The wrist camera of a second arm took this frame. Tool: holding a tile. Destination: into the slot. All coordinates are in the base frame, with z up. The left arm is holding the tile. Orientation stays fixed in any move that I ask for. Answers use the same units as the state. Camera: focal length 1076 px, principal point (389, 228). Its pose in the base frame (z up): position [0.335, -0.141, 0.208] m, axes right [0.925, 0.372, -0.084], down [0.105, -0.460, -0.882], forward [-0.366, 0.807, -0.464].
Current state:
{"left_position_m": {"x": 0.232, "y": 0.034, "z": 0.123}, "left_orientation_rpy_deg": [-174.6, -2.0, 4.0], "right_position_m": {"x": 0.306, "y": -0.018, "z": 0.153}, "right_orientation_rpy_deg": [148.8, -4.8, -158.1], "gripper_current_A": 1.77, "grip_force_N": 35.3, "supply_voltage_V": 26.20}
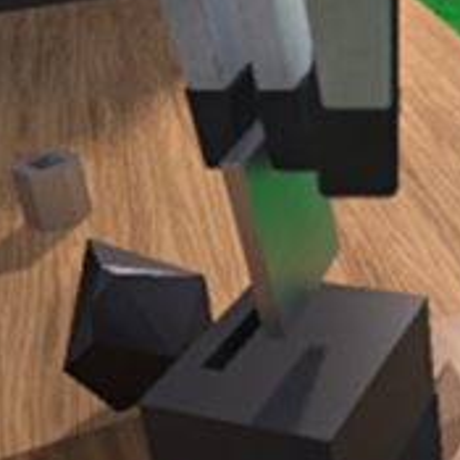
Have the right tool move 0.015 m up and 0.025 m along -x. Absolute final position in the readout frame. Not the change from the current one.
{"x": 0.281, "y": -0.018, "z": 0.168}
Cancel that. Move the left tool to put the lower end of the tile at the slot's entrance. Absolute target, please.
{"x": 0.217, "y": 0.032, "z": 0.113}
